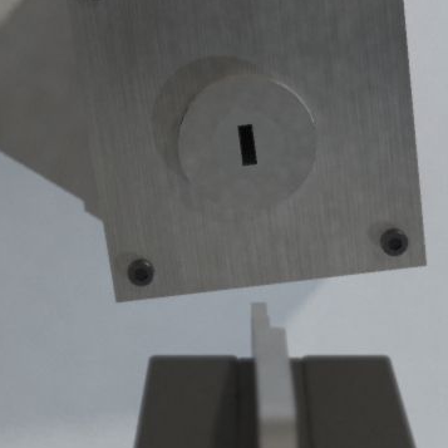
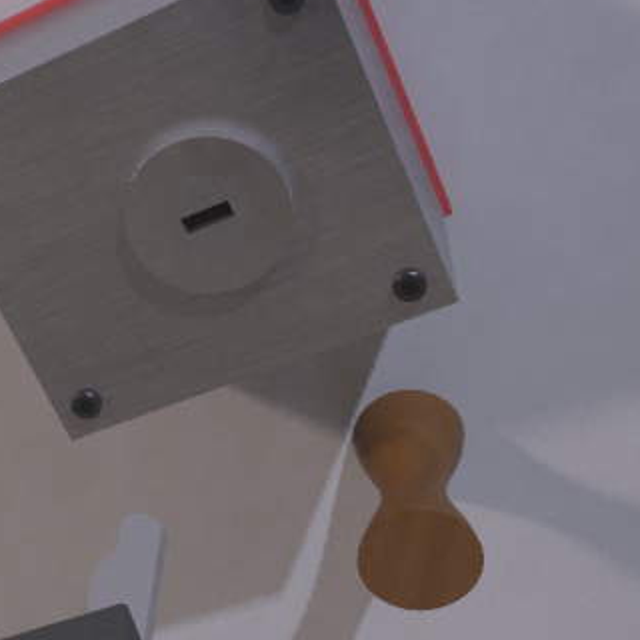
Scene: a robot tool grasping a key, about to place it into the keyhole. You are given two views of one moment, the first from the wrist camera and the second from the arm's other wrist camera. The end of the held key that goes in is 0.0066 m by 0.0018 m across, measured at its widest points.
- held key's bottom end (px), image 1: (258, 310)
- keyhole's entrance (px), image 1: (247, 145)
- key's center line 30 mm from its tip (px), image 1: (267, 433)
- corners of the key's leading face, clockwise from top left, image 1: (250, 302), (266, 302), (266, 317), (250, 317)
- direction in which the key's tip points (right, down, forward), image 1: [0.00, -0.29, 0.96]
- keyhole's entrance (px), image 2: (207, 217)
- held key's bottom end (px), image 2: (136, 521)
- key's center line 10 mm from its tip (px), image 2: (125, 579)
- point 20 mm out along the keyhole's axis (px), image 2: (197, 275)
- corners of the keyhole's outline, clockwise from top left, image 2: (180, 219), (227, 199), (234, 215), (187, 234)
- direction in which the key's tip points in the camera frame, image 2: [0.17, -0.51, 0.84]
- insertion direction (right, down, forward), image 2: [0.17, -0.51, 0.84]
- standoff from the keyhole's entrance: 0.0778 m
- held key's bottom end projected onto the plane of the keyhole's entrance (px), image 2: (192, 223)
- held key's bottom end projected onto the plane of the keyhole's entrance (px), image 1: (245, 131)
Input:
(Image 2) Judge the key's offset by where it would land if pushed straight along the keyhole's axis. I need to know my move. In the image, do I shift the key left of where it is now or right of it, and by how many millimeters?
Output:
Right of it, 2.0 mm
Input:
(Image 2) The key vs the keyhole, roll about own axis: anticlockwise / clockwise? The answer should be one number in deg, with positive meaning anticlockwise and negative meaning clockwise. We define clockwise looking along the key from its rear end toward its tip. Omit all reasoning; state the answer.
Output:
-7
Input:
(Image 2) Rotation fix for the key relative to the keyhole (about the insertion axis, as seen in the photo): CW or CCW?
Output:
CCW
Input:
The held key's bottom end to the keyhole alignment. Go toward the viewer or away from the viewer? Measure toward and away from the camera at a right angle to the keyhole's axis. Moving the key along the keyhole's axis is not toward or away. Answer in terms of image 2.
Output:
toward
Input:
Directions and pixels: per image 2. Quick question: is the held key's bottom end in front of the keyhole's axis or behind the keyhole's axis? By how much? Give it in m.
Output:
behind, 0.0014 m
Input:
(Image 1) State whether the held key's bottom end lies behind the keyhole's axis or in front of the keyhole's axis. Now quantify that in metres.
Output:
in front, 0.0024 m
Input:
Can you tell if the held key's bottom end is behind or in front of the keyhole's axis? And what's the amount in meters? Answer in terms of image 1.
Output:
in front, 0.0024 m
